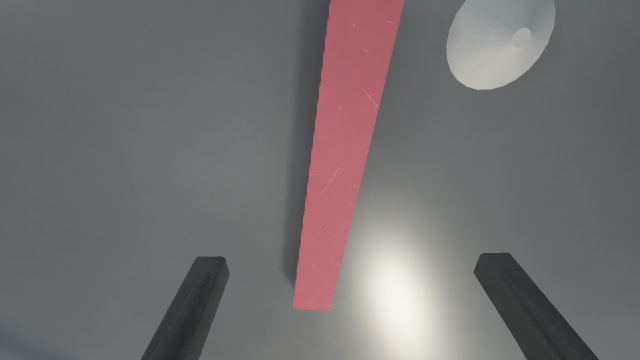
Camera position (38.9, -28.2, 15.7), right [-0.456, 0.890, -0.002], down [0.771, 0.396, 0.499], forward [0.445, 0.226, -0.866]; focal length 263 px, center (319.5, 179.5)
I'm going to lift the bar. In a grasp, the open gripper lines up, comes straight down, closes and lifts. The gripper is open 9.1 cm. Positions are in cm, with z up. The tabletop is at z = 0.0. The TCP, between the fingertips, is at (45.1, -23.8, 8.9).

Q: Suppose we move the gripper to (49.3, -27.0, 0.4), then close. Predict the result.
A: A finger hits the bar on the way in.

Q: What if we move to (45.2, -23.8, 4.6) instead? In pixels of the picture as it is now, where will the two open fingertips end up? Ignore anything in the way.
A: (253, 201) and (432, 198)
